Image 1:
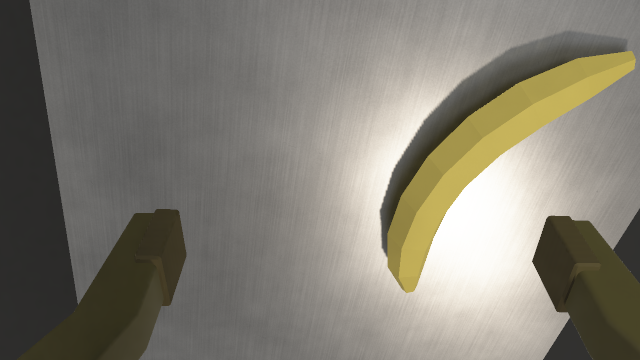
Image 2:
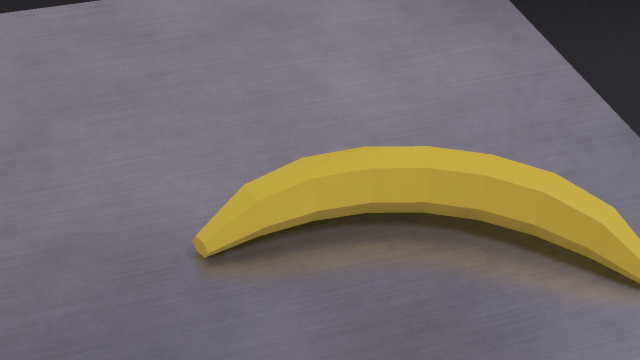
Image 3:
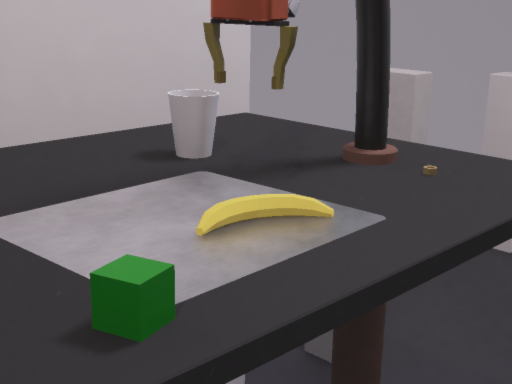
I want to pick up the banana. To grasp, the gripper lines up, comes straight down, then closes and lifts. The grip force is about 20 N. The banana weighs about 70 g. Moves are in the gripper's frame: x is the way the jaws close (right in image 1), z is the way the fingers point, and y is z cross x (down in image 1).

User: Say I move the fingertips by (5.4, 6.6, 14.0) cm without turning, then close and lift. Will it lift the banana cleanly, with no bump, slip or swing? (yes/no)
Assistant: yes

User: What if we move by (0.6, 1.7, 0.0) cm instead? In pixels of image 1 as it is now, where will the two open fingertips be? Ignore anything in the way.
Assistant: (216, 287) and (544, 292)

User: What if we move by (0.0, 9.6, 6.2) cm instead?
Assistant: (246, 311) and (430, 314)

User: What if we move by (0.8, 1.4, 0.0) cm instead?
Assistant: (222, 280) and (555, 286)

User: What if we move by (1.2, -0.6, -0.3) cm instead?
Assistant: (234, 221) and (607, 228)

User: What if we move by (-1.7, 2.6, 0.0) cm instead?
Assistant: (128, 310) and (444, 315)
